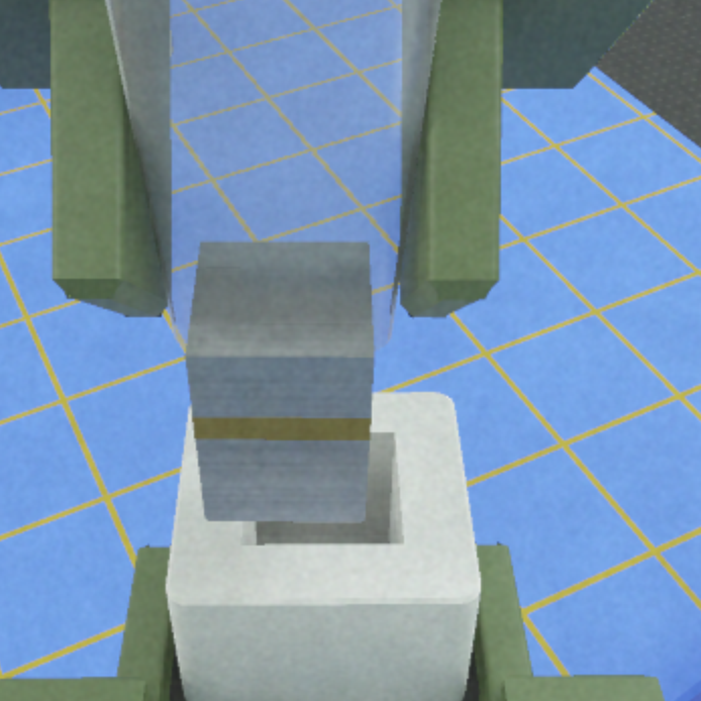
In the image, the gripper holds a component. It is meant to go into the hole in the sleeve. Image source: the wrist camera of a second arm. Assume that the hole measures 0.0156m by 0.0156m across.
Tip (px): x=286, y=464
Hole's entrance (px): x=322, y=485
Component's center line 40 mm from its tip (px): x=275, y=41
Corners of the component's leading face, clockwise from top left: x=220, y=412, x=357, y=413, x=360, y=522, x=209, y=521
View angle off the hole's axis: 44°
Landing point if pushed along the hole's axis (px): x=289, y=534

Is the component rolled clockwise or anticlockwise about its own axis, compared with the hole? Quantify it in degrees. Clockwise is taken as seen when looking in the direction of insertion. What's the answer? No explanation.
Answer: 0°

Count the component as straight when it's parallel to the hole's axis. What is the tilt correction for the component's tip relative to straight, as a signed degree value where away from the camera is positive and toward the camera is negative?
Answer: -4°

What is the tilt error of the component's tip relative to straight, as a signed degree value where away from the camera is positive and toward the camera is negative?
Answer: +4°

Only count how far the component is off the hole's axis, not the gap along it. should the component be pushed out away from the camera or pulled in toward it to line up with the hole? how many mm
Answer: pushed out away from the camera, 6 mm

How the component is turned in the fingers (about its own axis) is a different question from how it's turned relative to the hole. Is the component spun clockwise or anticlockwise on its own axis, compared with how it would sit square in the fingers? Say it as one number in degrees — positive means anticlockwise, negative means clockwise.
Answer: 0

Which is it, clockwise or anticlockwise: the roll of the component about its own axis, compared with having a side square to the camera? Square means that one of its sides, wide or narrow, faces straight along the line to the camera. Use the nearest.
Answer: Clockwise
